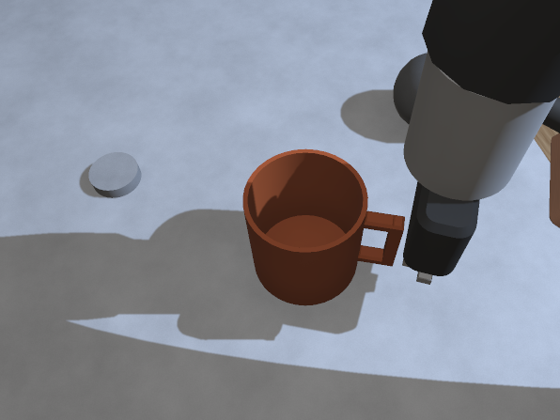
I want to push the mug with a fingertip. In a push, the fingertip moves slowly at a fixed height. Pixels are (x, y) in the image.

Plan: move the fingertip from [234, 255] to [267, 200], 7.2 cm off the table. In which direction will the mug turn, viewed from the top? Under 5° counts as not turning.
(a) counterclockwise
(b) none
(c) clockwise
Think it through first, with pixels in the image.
In the image, it goes mostly up.
The center of mass is at [312, 236]. Projected to the push's height, it's at [313, 212].
The push's line passes left of the center of mass.
Pushing up, left of the center of mass, turns it clockwise.
Answer: c
